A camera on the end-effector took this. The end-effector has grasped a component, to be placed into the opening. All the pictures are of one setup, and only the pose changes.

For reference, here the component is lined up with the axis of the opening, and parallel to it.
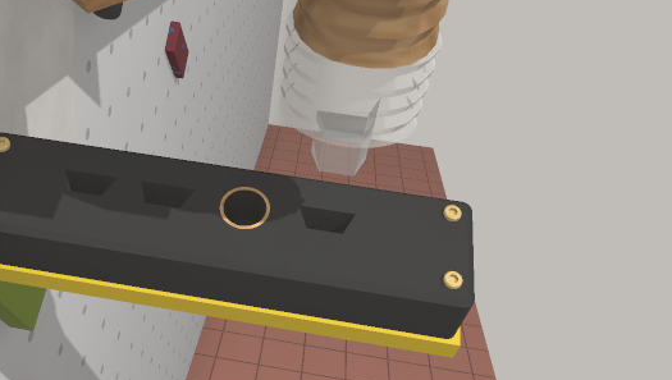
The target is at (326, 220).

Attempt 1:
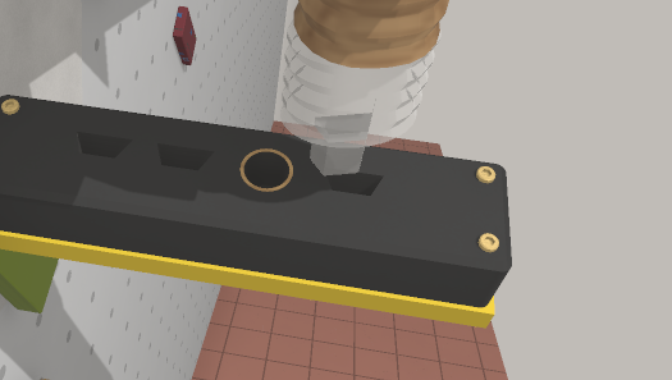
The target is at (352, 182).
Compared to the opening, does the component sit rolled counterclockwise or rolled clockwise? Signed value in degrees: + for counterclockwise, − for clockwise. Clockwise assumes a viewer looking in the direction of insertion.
16
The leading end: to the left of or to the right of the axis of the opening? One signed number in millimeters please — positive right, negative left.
-3.9
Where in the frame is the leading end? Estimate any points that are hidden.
(338, 165)

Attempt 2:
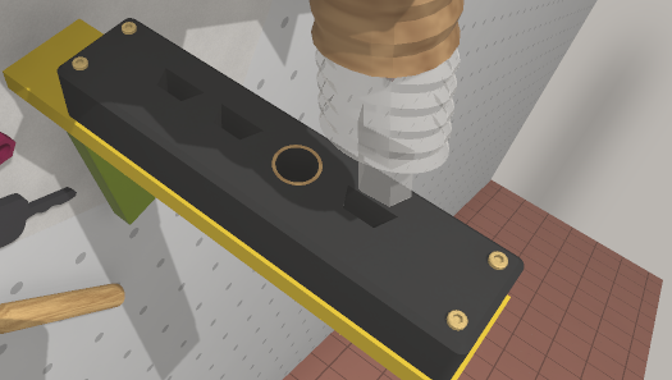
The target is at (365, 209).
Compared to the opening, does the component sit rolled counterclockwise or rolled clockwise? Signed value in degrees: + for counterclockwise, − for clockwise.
-2
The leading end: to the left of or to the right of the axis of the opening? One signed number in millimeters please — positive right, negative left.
2.2
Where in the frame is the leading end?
(380, 192)

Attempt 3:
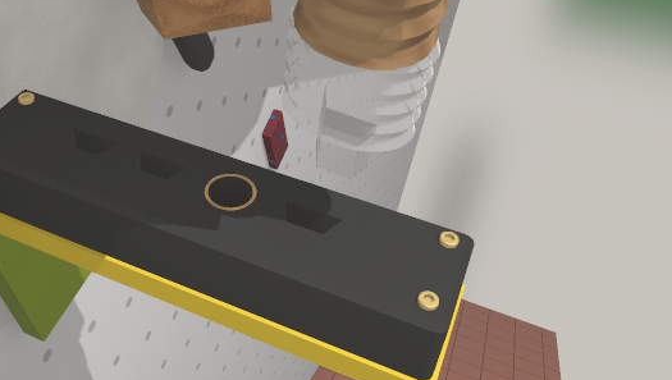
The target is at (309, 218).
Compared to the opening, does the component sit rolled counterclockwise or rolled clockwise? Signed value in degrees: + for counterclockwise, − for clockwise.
0
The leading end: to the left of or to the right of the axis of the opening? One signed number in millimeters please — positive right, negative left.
4.6
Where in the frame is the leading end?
(336, 165)

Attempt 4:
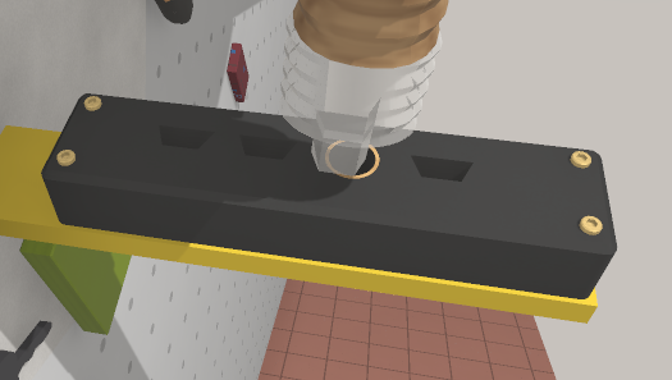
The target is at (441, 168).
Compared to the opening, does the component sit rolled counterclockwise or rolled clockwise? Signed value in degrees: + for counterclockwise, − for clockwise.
1
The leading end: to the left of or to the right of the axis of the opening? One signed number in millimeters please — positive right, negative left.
-22.8
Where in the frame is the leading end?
(336, 165)

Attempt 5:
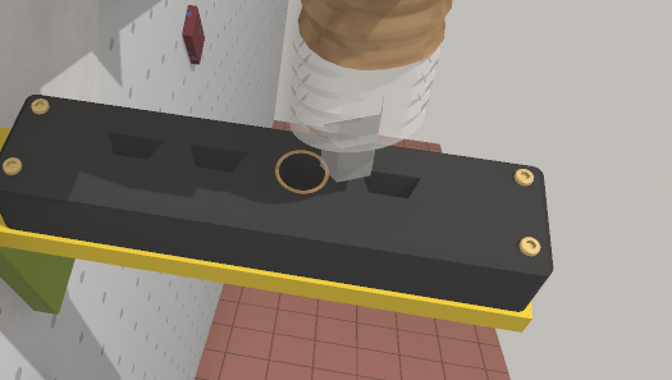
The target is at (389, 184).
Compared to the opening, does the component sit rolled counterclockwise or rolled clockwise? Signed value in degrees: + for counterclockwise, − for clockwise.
22
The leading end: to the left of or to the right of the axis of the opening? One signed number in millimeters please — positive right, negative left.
-9.3
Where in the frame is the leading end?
(349, 171)

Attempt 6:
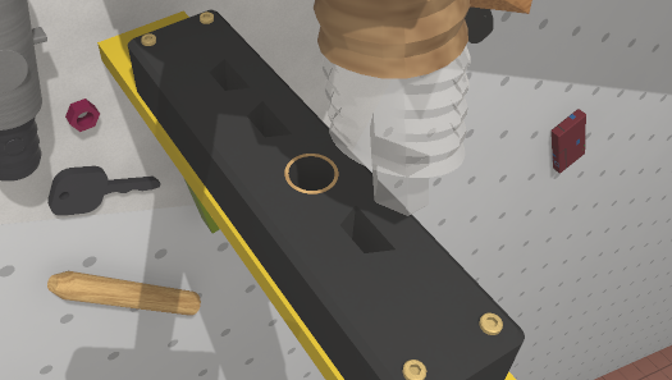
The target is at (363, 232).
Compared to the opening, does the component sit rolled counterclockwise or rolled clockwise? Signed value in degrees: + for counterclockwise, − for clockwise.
22
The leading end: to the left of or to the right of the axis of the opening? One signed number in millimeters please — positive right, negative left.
5.9
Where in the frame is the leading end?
(397, 202)

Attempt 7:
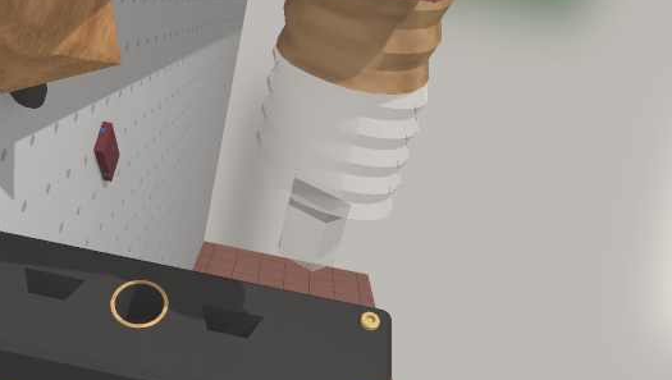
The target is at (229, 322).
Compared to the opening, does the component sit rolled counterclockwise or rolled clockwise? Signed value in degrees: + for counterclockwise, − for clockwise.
-26
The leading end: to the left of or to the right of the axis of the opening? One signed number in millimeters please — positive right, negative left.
11.2
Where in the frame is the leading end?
(300, 256)
